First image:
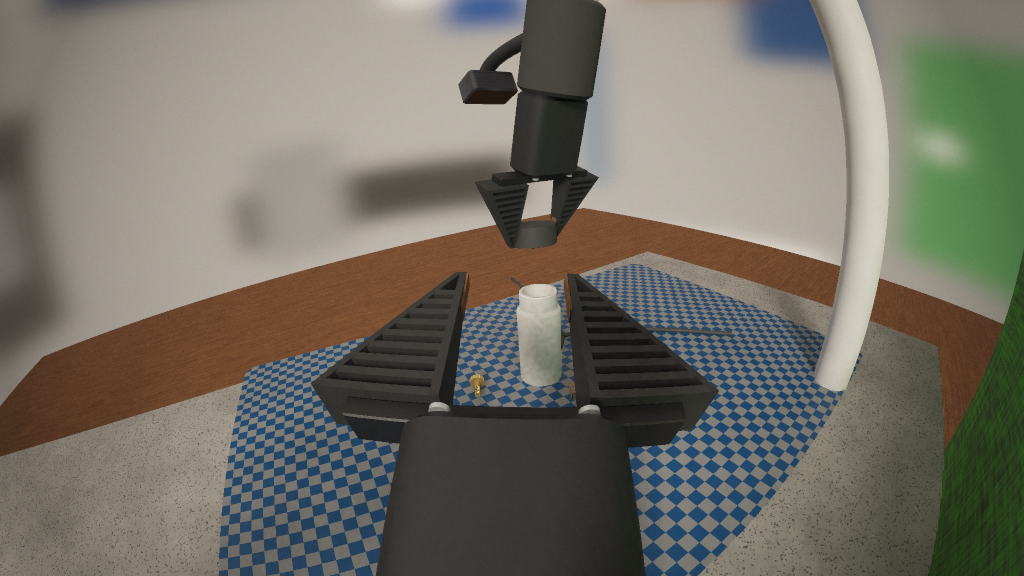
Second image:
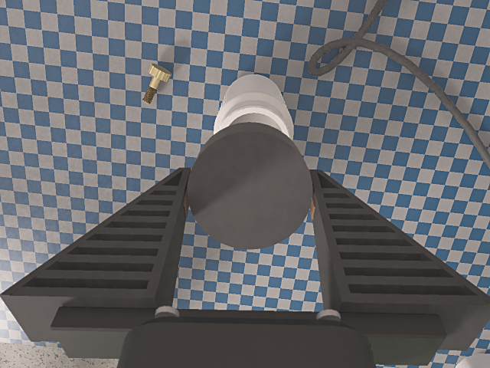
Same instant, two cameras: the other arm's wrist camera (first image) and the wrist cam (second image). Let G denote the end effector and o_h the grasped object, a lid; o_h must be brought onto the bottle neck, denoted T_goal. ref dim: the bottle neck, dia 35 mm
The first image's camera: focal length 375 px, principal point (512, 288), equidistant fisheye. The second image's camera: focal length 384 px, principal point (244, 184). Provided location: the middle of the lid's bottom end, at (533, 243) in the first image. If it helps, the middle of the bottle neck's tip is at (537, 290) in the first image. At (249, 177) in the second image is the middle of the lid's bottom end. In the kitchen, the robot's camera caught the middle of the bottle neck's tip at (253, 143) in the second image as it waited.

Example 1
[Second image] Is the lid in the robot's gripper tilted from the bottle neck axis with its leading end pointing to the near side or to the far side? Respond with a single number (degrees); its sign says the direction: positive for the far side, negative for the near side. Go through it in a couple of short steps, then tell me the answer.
If it were straight, the lid would be seen about 22° from end-on
It's seen about 18° from end-on
Its back end leans 22 - 18 = 4° to the near side, so its leading end points to the far side
=> 4
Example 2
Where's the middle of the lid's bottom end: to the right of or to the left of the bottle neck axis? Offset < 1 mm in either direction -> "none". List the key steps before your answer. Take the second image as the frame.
Leading end at (249, 177), bottle neck at (253, 143)
Gap along the axis ≈ 44.7 mm
Pushed straight on, it lands at (250, 142)
Its miss has a component of 3.5 px left
Scale that way ≈ 2.12 px/mm
Offset = 3.5 / 2.12 = 1.7 mm
=> Left
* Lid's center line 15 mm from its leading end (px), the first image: (532, 226)
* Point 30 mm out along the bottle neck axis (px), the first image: (536, 259)
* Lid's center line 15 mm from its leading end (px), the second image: (249, 191)
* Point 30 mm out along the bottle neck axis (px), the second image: (254, 164)
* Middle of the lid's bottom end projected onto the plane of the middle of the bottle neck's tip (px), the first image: (536, 290)
